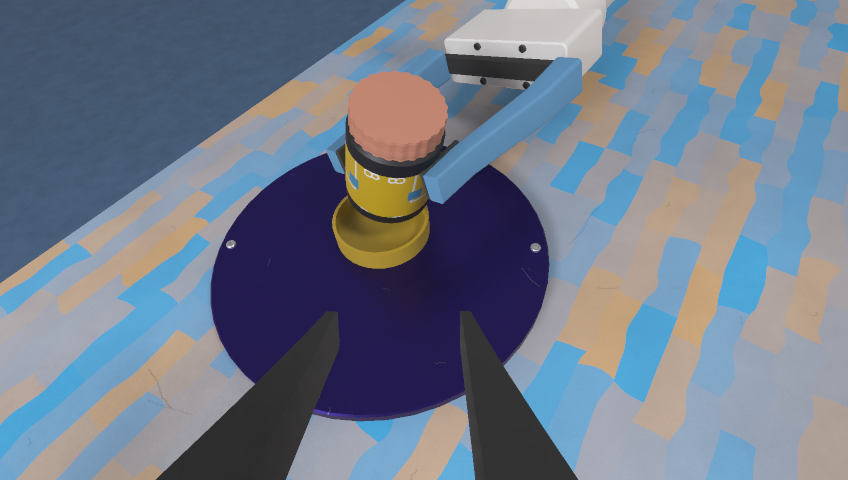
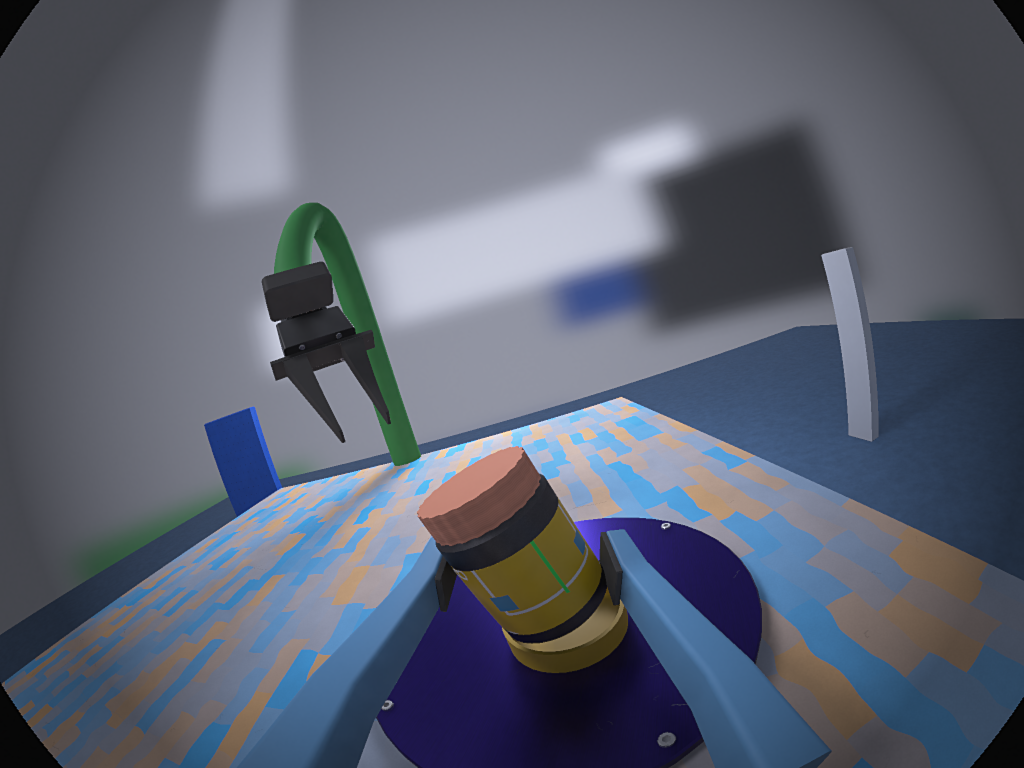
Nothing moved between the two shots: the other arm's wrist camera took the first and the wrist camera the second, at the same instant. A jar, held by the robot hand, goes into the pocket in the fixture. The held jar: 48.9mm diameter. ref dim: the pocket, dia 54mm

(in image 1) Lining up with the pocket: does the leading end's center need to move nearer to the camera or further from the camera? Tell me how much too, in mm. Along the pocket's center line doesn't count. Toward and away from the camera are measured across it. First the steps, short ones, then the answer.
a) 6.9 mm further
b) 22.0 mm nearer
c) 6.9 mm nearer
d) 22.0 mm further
Image 1: leading end at [388, 189], pocket at [380, 216]
Image 2: leading end at [556, 601], pocket at [561, 609]
Let g be the gap along the axis, d the offset away from image 1's camera, and s the offset to the right in image 1
s ≈ 7.6 mm
In image 1 it looks 14.5 mm out along the axis: 0.68 g + 0.74 d - 0.02 s = 14.5
In image 2 it looks 3.9 mm out along the axis: 0.76 g - 0.49 d - 0.44 s = 3.9
Solving: g = 14.0 mm, d = 6.9 mm
=> c

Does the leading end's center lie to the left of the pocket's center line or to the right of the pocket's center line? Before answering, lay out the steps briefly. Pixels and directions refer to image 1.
Leading end at [388, 189], pocket at [380, 216]
Gap along the axis ≈ 14.0 mm
Pushed straight in, it lands at [391, 205]
Its miss has a component of 12.6 px to the right
Scale that way ≈ 1.66 px/mm
Offset = 12.6 / 1.66 = 7.6 mm
=> right

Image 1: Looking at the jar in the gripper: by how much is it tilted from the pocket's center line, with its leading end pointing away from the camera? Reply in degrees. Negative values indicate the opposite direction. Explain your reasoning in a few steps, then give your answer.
Leading end at [388, 189]
50 mm back along its center line: [395, 130]
If it were straight, that would be at [375, 118]
The difference has a component of 11.8 px nearer to the camera
At about 1.24 px/mm, that's 11.8 / 1.24 = 9.5 mm
Its top leans asin(9.5 / 50) = 11° that way, so its leading end points further from the camera
=> 11

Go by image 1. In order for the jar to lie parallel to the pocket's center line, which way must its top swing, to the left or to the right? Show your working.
Leading end at [388, 189]
50 mm back along its center line: [395, 130]
If it were straight, that would be at [375, 118]
The difference has a component of 17.2 px to the right
At about 2.01 px/mm, that's 17.2 / 2.01 = 8.6 mm
Its top leans asin(8.6 / 50) = 10° that way, so its leading end points to the left
=> left
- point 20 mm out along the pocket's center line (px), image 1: [375, 192]
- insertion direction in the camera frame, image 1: [0.06, 0.63, 0.78]
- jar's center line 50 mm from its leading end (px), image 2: [492, 515]
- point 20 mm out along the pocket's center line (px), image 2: [551, 578]
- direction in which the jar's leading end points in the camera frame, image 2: [0.51, 0.86, 0.06]
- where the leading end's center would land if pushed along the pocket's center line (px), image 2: [564, 623]

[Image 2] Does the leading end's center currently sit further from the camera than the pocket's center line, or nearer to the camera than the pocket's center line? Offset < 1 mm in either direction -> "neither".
nearer

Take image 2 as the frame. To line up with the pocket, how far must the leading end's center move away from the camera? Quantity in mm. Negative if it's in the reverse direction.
10.2
